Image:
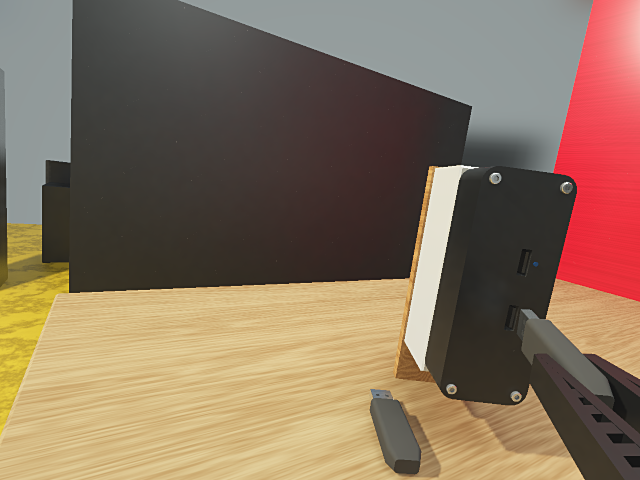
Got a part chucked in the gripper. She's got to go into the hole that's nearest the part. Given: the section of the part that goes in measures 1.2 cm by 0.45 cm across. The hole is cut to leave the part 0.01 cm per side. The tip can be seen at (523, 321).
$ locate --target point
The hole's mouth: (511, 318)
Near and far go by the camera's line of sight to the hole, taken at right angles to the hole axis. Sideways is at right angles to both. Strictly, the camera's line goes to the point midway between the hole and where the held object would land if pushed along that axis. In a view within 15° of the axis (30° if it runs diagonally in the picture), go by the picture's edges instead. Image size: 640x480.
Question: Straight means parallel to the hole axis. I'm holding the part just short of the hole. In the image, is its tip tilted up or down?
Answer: Up
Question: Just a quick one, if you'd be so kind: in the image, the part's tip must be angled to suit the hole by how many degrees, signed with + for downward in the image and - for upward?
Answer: +10.3°
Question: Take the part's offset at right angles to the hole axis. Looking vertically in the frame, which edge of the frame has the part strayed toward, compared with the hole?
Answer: The top edge
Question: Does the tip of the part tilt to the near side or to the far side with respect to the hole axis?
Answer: Far side
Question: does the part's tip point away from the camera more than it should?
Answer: yes
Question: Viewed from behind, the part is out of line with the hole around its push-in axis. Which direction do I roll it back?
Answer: Clockwise
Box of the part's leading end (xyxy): [516, 308, 531, 334]
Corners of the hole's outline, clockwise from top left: (509, 304), (519, 306), (513, 331), (503, 329)
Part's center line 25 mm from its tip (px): (551, 354)
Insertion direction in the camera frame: [-0.01, -0.16, 0.99]
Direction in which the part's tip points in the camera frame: [0.16, -0.26, 0.95]
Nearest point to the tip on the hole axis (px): (522, 325)
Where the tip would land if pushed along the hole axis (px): (512, 314)
